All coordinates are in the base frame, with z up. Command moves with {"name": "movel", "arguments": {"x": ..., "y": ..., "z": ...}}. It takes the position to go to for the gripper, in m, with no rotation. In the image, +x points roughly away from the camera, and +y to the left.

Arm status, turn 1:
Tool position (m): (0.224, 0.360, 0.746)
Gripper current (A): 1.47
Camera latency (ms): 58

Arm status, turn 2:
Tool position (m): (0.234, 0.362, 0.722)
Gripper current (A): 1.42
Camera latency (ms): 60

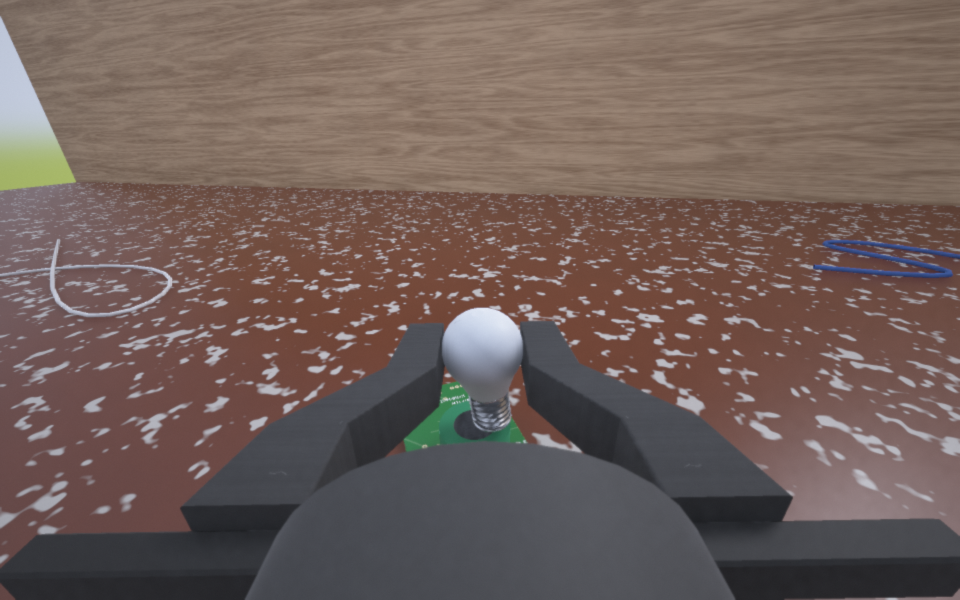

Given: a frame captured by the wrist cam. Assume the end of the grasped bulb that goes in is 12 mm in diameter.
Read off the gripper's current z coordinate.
0.722 m
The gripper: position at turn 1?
(0.224, 0.360, 0.746)
